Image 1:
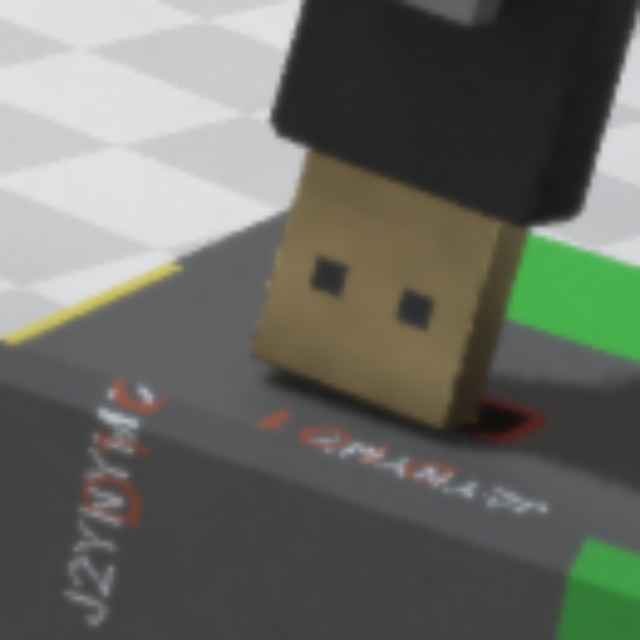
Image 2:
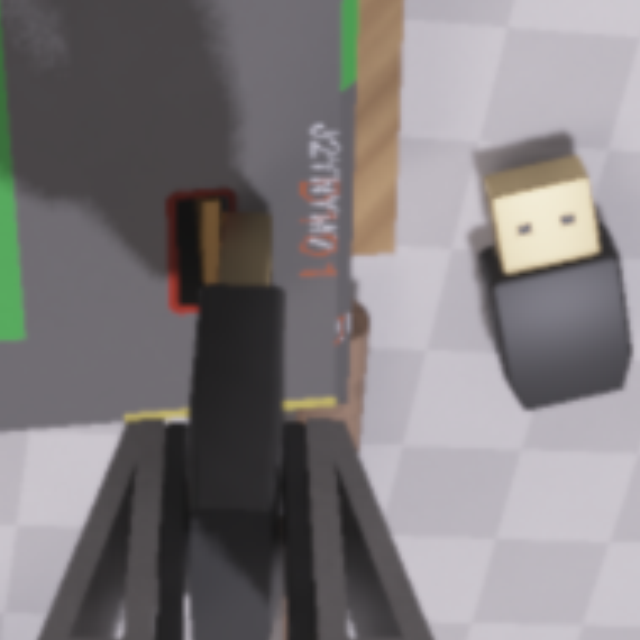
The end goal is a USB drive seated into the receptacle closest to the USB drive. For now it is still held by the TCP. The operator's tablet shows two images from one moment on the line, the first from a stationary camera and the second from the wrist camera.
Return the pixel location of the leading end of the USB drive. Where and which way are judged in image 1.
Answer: (361, 391)

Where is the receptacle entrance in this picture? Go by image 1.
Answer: (416, 395)

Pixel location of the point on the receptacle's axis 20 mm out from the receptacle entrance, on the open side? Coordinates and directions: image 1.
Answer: (479, 42)

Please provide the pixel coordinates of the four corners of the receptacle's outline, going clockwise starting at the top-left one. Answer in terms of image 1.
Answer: (296, 371), (336, 352), (535, 418), (497, 438)

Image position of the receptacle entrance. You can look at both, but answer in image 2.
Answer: (202, 251)

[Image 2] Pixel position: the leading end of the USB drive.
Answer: (247, 266)

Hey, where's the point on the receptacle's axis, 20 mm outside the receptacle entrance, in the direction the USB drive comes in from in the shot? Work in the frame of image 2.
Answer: (223, 423)

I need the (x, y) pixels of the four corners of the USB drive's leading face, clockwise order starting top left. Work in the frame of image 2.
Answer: (222, 210), (273, 211), (272, 322), (222, 320)

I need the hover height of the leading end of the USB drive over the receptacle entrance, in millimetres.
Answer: 1 mm

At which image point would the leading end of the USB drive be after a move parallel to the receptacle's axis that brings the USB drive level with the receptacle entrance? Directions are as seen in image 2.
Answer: (246, 261)

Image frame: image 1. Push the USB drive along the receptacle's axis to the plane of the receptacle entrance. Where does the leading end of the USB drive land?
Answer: (359, 403)

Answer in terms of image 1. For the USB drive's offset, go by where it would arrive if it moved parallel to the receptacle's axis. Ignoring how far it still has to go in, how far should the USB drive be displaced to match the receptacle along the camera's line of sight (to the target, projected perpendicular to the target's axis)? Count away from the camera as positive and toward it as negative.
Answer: +3 mm

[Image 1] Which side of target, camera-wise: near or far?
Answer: Near.

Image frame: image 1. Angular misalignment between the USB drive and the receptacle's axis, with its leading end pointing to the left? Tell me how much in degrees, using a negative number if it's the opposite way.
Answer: 6

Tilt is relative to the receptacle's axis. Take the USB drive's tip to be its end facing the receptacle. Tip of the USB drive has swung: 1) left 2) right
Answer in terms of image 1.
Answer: 1

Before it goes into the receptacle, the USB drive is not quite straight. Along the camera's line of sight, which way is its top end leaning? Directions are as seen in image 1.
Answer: Away from the camera

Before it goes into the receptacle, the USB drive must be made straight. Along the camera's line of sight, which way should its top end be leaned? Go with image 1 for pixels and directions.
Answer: Toward the camera
